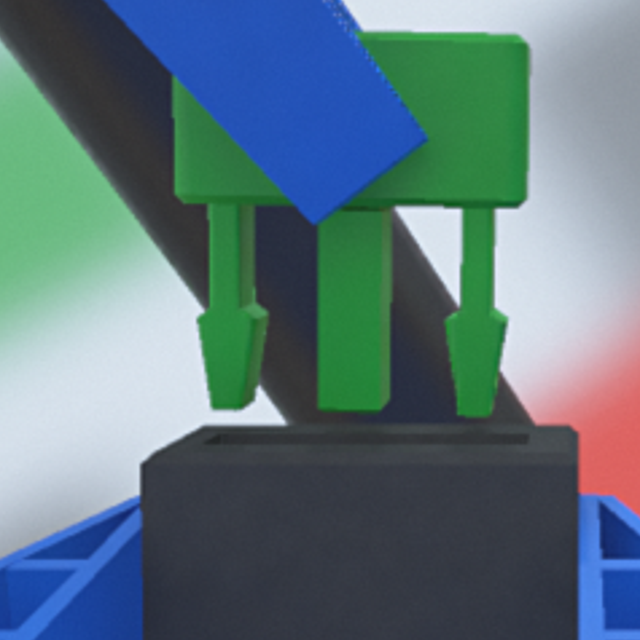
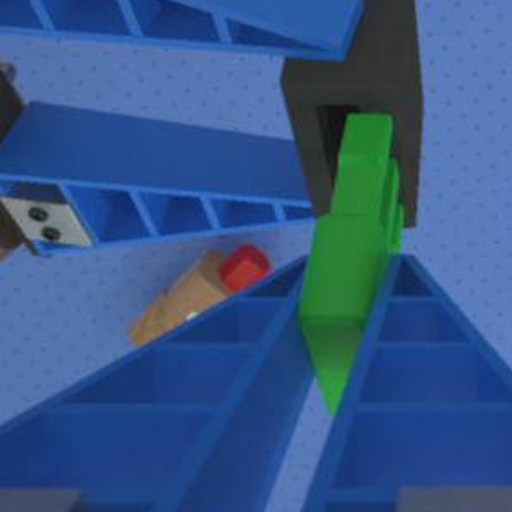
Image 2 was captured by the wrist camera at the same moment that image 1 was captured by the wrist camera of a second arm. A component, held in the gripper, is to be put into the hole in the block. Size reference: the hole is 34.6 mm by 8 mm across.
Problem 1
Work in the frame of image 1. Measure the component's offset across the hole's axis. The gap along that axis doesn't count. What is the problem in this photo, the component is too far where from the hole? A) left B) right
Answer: A

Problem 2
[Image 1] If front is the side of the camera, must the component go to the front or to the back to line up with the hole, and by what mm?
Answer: To the front, 6.4 mm.

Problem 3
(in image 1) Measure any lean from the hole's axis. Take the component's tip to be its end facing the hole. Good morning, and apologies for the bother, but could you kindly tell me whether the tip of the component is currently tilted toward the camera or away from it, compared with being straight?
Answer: Away
